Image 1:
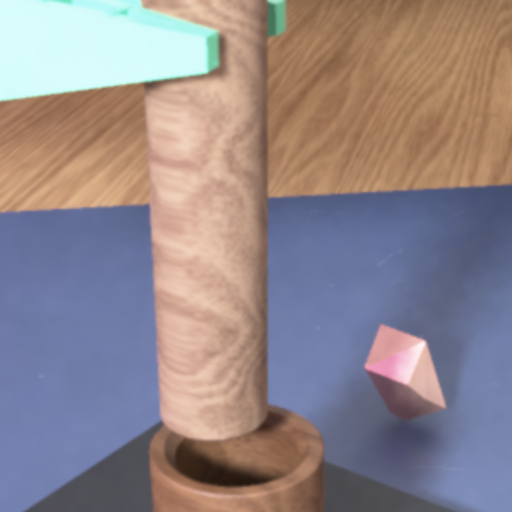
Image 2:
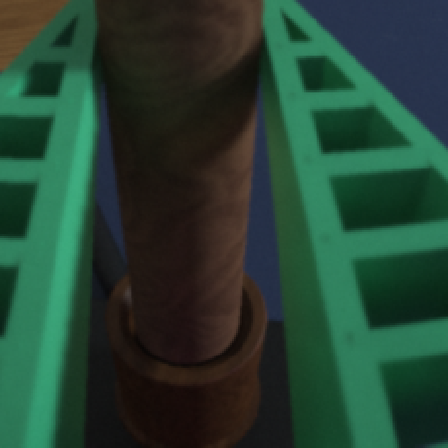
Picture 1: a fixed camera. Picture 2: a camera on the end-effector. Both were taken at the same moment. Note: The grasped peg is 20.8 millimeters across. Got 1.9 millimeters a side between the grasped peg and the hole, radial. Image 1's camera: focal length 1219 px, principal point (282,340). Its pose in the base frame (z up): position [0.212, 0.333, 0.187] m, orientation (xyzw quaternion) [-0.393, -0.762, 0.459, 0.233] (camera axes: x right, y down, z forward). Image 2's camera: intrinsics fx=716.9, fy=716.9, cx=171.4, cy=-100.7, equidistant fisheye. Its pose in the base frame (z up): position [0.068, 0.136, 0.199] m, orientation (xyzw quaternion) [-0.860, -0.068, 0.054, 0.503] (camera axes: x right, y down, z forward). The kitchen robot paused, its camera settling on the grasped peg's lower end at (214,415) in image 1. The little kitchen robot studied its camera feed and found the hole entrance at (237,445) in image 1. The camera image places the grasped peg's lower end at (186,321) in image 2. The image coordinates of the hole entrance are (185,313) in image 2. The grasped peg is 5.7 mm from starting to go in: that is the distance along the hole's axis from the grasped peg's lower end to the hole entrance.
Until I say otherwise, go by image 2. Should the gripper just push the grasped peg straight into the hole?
No. Shift the grasped peg 4.8 mm farther from the camera. Then slide it straight in.
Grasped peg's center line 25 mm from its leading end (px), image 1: (211,299)
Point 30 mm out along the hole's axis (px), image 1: (233,307)
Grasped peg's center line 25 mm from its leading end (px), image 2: (185,257)
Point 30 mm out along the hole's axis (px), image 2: (184,239)
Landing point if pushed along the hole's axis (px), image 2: (186,333)
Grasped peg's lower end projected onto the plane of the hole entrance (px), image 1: (215,440)

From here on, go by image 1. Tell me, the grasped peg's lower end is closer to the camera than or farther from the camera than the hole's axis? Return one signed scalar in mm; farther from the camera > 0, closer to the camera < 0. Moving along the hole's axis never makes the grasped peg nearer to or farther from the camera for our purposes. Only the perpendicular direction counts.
+2.2

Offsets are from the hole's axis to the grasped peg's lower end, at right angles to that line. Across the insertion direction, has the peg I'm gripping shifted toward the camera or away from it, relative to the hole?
It has shifted away from the camera.
